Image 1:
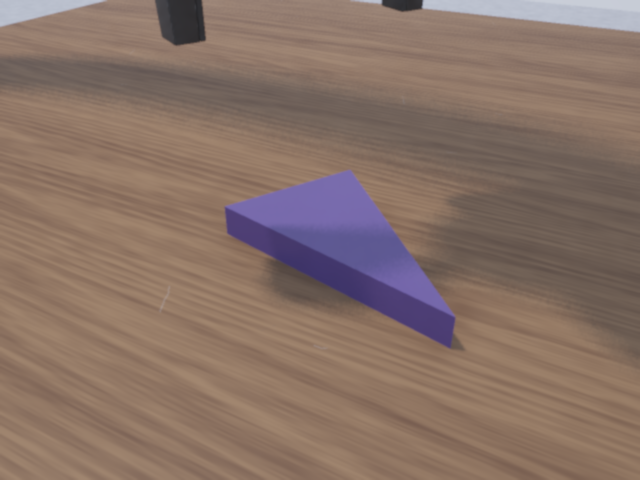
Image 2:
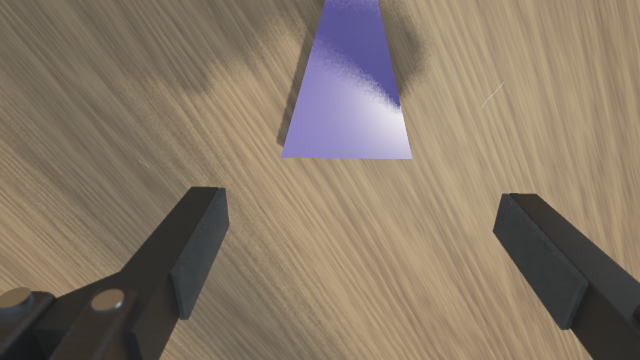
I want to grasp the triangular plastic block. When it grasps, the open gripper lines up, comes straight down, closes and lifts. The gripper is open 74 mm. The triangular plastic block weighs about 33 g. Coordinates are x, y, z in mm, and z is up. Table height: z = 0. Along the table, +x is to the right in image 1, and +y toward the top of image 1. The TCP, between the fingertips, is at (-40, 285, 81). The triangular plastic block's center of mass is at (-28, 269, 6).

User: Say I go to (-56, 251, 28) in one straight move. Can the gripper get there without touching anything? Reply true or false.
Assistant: true
